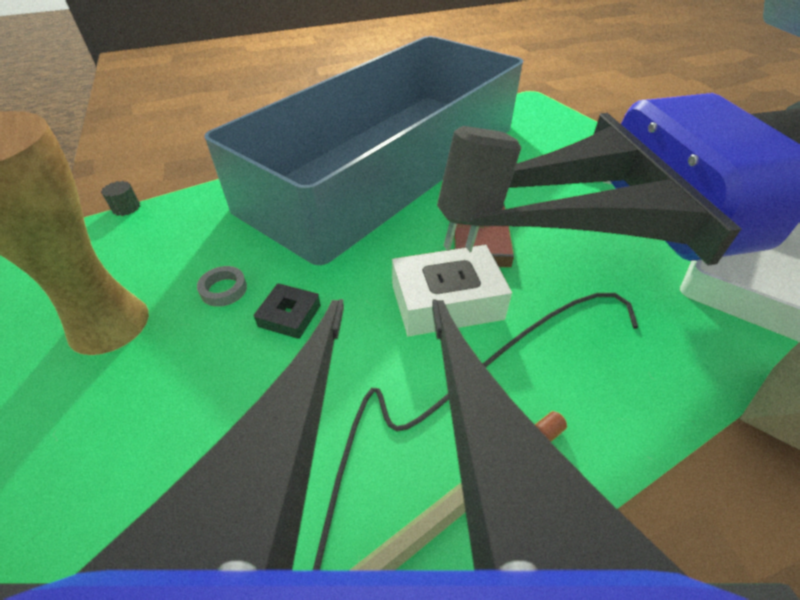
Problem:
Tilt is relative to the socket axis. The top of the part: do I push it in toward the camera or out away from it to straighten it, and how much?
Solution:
In toward the camera, 17 degrees
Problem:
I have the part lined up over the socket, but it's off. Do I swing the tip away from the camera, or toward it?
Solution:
Away from the camera.
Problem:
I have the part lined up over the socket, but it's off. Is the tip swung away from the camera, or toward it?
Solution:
Toward the camera.
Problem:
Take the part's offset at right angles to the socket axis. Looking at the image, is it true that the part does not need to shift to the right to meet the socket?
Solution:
Yes
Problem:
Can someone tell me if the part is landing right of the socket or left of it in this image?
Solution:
It's landing right of it.
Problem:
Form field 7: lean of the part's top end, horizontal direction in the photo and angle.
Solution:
Right, 8°
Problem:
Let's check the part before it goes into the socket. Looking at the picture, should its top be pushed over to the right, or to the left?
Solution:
Left
